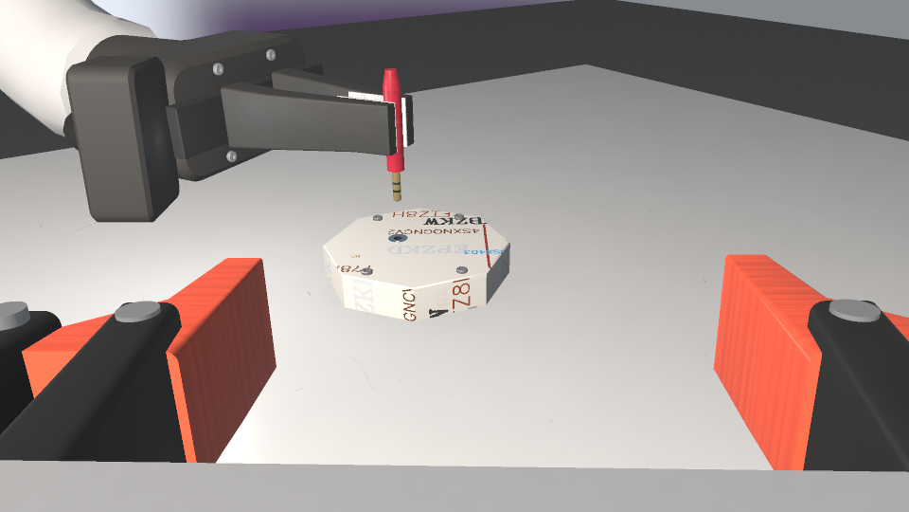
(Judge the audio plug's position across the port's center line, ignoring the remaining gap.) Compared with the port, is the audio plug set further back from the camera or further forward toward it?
Further forward
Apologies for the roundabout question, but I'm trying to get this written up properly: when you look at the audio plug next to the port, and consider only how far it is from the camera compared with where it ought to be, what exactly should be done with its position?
Move it farther from the camera
